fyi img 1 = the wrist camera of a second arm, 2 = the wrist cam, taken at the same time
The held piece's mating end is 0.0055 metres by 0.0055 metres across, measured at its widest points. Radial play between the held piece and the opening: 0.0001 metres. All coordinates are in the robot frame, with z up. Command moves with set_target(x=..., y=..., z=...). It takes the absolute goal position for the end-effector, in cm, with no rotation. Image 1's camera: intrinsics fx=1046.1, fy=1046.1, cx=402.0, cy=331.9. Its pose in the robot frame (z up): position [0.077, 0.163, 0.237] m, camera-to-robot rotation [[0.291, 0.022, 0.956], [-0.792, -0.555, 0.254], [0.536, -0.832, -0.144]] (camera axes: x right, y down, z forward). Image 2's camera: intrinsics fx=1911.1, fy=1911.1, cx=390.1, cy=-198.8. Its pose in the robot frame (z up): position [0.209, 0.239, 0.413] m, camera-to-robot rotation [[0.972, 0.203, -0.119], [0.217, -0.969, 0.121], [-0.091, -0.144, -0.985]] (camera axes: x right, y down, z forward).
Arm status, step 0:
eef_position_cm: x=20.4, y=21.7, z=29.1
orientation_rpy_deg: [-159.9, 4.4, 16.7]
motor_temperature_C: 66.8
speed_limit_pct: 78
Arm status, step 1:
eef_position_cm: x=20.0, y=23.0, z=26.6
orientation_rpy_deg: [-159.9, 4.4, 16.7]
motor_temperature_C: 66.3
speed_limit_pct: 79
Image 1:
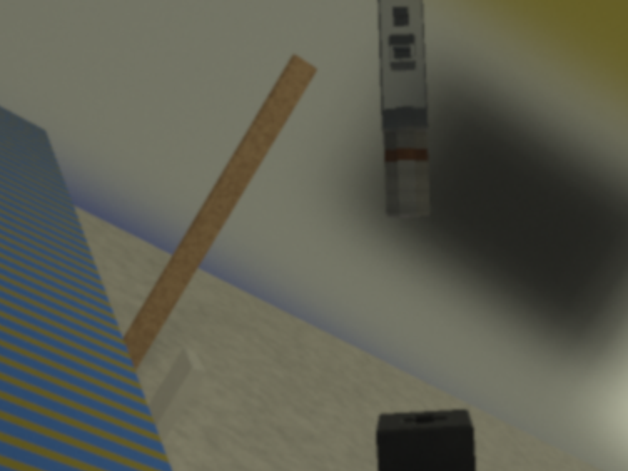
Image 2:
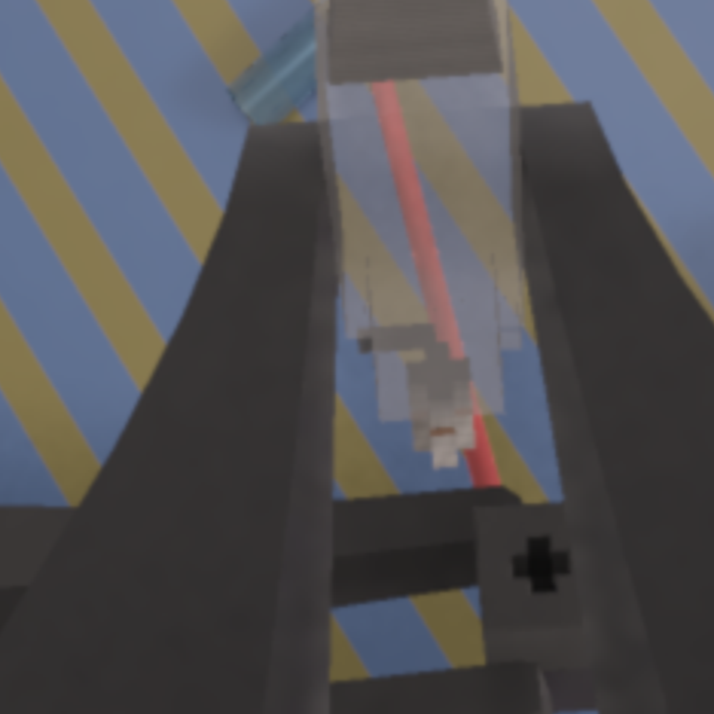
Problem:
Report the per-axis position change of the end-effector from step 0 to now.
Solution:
x=-0.4, y=1.3, z=-2.5

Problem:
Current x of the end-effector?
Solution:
20.0 cm
